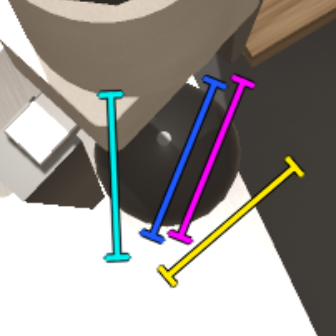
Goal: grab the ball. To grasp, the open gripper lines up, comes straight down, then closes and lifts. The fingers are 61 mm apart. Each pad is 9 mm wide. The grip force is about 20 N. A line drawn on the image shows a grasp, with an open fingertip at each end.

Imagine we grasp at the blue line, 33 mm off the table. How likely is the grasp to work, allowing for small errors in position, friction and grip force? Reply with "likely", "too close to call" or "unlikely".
likely
